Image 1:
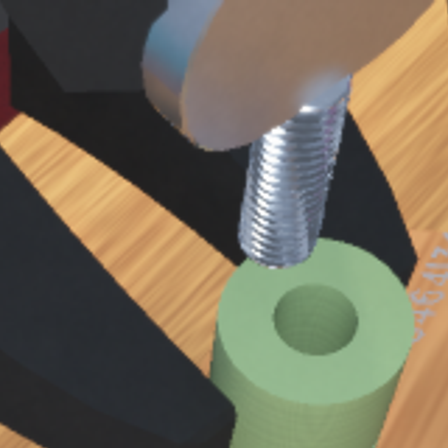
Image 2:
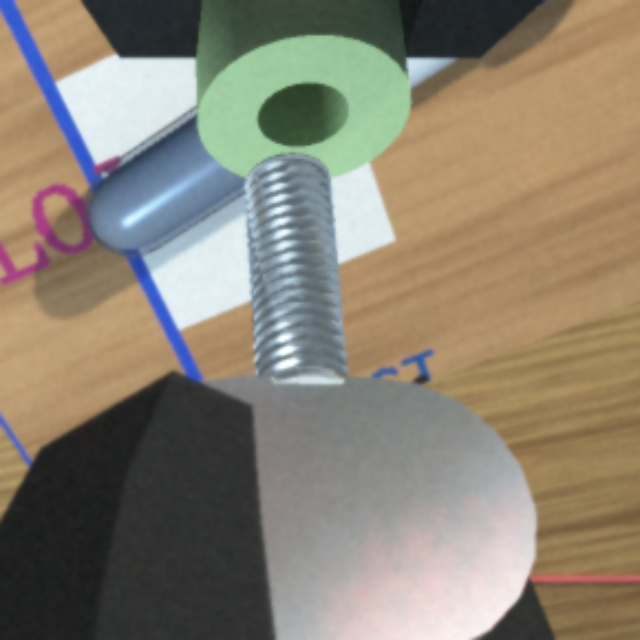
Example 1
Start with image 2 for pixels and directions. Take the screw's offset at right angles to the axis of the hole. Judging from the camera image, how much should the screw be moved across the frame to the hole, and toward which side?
2.0 mm toward the right

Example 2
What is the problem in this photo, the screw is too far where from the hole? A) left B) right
A

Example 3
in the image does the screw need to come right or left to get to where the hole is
right

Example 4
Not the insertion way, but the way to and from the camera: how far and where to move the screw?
5.2 mm farther from the camera

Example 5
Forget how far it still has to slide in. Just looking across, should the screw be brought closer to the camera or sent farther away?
farther away
